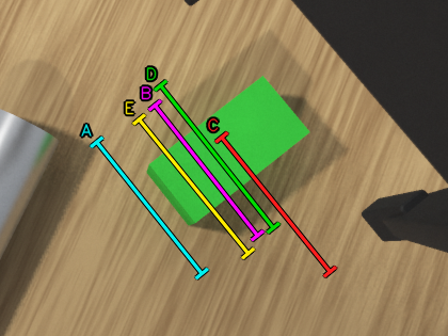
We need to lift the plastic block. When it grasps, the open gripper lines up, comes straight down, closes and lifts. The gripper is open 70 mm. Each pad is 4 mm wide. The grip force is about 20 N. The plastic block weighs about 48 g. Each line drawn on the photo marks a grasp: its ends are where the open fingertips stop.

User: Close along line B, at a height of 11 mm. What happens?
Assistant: It's held firmly, and lifts cleanly.
